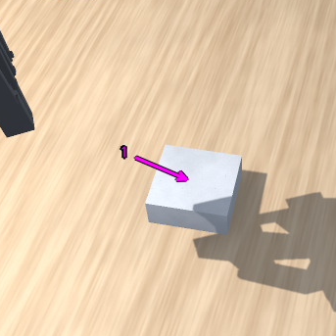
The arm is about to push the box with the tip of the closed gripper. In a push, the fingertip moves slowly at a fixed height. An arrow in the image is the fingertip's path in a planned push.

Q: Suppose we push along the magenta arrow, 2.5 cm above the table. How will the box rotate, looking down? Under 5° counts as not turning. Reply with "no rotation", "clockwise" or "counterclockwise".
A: no rotation
